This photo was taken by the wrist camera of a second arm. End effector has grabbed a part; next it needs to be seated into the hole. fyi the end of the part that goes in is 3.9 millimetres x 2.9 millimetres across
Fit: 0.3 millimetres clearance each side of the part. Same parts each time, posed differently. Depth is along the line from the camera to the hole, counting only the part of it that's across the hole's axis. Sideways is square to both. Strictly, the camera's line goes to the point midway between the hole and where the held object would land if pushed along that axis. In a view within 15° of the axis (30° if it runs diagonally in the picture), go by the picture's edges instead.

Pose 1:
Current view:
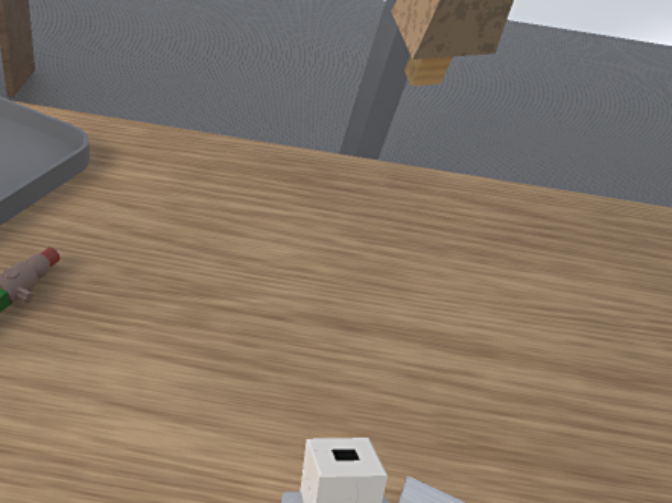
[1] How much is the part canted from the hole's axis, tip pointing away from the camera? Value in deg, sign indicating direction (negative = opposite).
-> +33
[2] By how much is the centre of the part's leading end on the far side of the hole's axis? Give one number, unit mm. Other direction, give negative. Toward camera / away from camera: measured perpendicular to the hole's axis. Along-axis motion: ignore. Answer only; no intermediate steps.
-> -1
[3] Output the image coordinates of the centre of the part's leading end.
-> [421, 77]
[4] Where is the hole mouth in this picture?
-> [345, 455]
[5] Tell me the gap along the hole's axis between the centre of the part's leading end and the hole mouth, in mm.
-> 62

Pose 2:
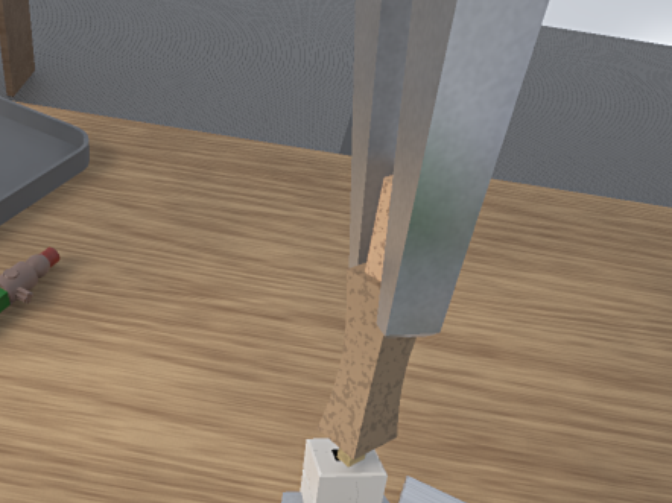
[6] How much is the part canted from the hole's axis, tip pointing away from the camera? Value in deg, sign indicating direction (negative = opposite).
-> +7
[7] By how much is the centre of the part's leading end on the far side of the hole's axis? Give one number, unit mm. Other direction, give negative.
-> -3
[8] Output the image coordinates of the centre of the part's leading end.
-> [350, 458]
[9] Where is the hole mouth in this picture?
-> [345, 455]
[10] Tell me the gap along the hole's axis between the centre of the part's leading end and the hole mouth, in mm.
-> 2

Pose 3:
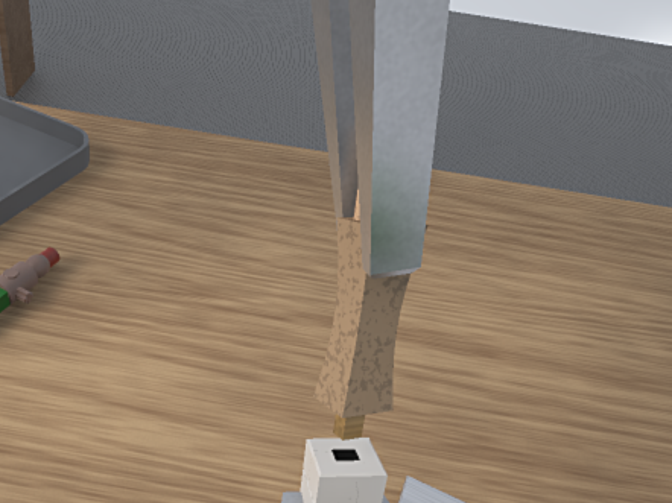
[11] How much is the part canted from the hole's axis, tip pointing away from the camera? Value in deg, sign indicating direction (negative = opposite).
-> -8
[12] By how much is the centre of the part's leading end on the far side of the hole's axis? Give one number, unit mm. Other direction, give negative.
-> -2
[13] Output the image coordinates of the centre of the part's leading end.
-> [347, 435]
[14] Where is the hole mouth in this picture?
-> [345, 455]
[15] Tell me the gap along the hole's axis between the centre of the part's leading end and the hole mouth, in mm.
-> 6

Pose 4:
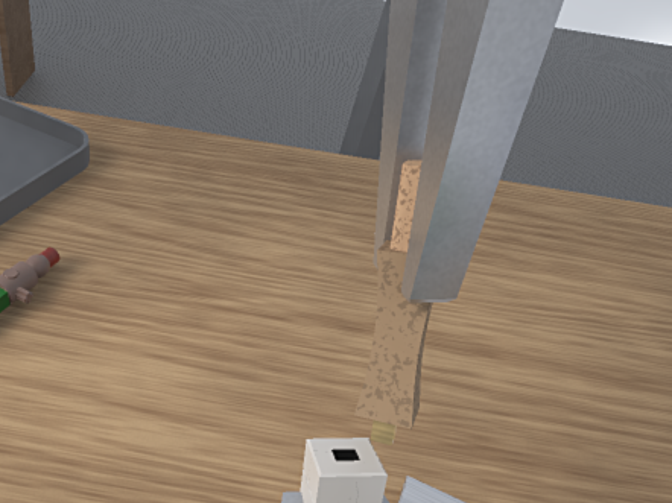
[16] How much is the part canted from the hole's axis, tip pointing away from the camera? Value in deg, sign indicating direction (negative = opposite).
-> -3
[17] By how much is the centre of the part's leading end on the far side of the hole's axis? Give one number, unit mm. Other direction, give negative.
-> +7
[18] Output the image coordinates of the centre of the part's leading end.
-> [382, 439]
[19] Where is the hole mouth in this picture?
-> [345, 455]
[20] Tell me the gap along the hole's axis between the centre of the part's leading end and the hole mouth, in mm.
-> 0

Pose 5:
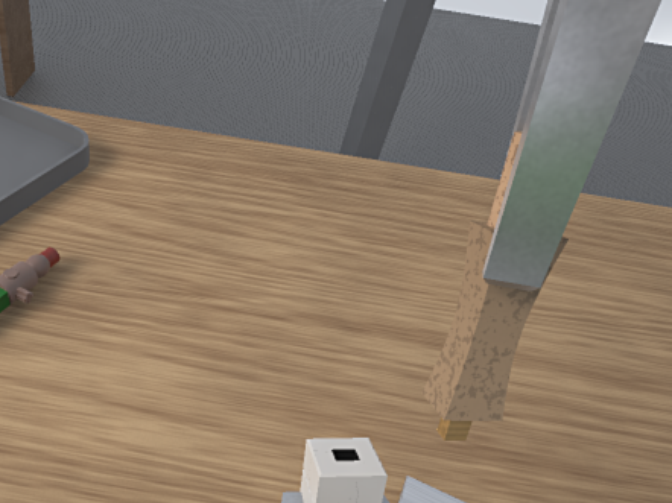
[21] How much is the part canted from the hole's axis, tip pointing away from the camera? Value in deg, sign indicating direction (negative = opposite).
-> -2
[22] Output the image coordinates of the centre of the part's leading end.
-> [451, 436]
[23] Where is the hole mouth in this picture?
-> [345, 455]
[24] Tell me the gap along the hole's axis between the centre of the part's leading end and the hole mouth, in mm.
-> 5

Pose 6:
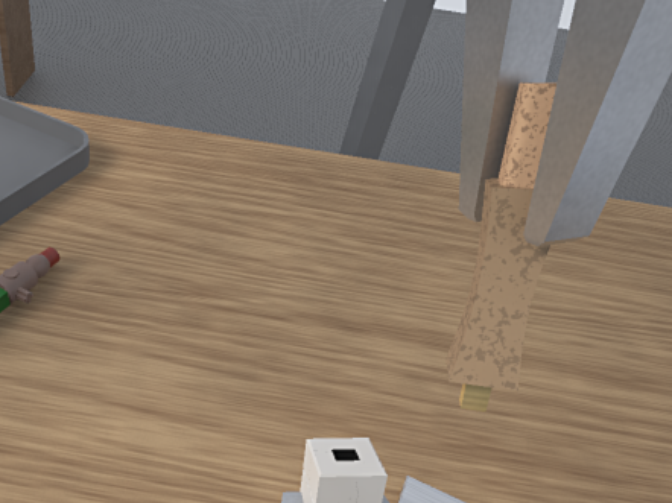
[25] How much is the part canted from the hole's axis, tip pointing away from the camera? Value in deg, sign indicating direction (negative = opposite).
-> -2
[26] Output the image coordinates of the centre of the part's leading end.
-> [472, 406]
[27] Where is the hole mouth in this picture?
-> [345, 455]
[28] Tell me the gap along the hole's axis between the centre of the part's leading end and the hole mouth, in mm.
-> 12

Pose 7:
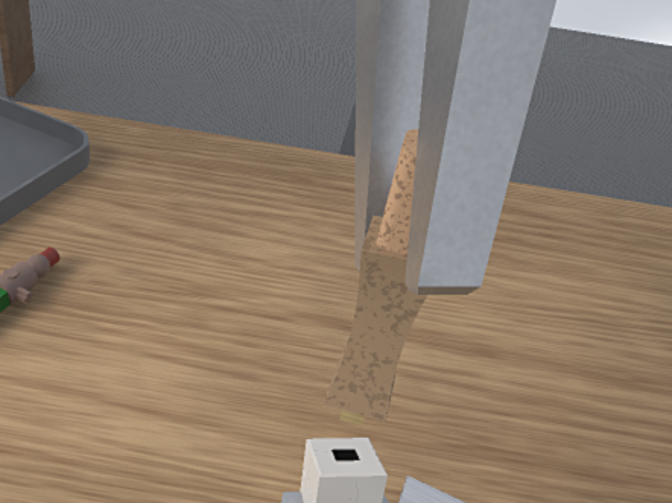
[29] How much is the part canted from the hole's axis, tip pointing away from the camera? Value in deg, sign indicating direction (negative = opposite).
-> +16
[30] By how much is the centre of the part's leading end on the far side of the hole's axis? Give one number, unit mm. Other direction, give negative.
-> 0
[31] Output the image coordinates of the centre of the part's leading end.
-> [352, 417]
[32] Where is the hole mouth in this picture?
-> [345, 455]
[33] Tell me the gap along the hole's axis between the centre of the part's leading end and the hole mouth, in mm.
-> 9

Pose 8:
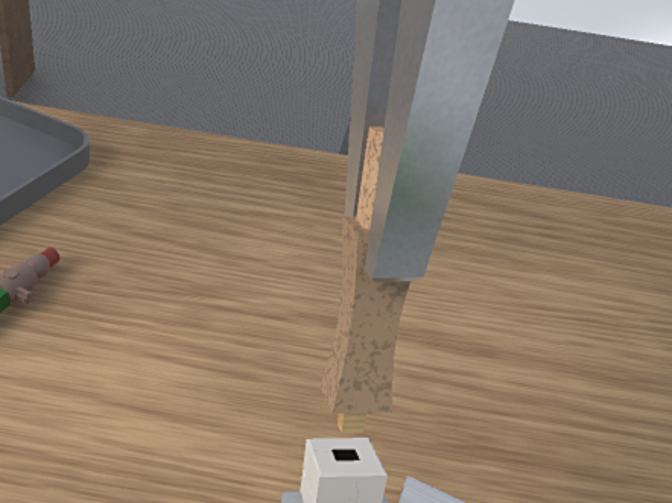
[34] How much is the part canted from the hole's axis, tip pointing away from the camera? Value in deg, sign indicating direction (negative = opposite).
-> 0
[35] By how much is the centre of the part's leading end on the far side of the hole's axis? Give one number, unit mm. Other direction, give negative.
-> 0
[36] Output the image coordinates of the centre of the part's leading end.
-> [349, 428]
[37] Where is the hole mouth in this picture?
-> [345, 455]
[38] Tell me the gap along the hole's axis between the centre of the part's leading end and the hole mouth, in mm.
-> 6
